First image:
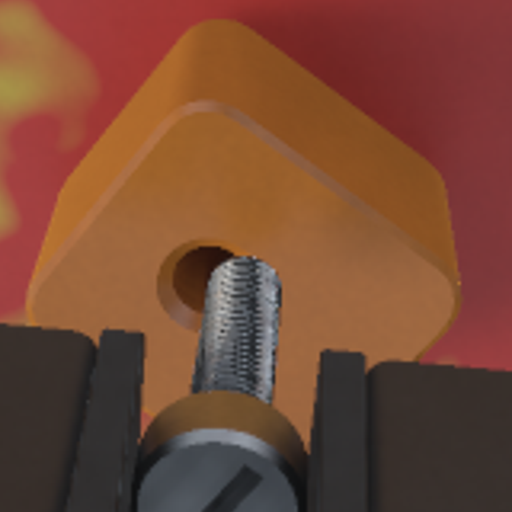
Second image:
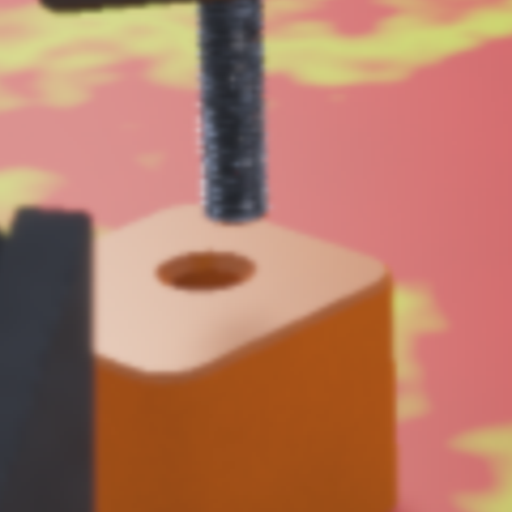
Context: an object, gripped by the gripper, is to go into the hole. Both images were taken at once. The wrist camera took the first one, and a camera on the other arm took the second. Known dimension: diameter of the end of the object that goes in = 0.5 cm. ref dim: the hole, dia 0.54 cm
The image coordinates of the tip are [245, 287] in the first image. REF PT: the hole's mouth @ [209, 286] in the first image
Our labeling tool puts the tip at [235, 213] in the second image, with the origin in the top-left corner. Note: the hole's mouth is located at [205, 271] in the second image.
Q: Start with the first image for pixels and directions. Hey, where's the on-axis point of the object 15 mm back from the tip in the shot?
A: [231, 397]
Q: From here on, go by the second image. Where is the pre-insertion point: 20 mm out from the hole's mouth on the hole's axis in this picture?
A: [194, 11]
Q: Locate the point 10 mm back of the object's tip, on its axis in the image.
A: [231, 81]
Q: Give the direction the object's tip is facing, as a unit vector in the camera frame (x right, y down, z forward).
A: [0.01, 0.95, 0.31]
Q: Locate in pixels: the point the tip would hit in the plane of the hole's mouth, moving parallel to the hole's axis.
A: [239, 286]
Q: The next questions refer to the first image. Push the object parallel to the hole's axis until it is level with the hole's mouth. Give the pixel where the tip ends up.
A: [248, 252]
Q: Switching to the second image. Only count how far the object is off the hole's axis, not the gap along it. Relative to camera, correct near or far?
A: Far
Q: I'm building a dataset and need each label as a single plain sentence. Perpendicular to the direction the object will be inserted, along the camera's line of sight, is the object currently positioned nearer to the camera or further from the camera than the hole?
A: It is positioned nearer to the camera.
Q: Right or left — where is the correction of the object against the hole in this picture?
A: Left
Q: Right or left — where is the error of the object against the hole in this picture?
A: Right
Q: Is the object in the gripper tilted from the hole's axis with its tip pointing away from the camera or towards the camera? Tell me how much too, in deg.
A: 1° towards
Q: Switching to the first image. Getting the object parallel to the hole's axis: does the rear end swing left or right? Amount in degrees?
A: 1° right
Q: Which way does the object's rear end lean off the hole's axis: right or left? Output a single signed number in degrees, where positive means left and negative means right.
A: 1
